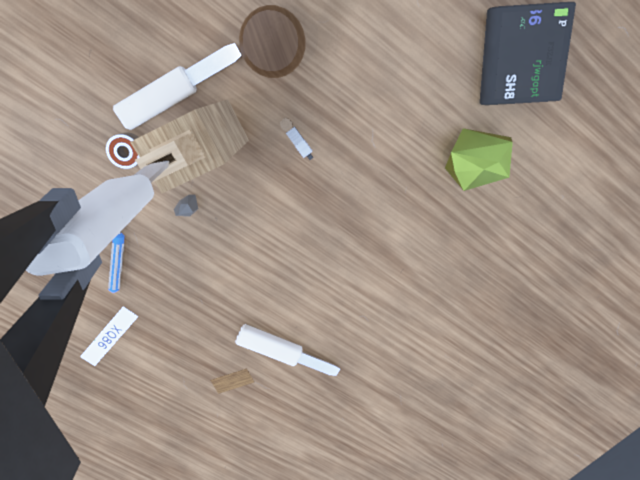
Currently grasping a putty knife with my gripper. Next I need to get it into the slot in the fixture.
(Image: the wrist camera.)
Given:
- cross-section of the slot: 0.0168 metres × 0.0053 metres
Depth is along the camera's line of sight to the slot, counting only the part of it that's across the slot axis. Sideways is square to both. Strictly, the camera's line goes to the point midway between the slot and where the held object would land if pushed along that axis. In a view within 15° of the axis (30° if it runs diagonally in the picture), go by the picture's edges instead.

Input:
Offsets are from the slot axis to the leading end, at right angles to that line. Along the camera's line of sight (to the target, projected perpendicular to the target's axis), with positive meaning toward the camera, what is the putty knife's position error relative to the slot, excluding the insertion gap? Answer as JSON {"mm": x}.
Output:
{"mm": 2}

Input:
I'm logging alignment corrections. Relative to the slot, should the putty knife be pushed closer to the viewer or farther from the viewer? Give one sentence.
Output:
It should be pushed farther from the viewer.

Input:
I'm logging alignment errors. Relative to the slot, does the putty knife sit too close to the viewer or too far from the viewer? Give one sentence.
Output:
It sits too close to the viewer.

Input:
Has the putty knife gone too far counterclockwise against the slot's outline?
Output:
No

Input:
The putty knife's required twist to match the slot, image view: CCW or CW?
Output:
CCW

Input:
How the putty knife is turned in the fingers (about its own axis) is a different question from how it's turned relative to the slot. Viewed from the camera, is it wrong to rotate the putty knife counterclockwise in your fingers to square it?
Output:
Yes

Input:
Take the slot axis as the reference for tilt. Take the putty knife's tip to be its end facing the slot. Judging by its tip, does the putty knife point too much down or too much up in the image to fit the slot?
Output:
up
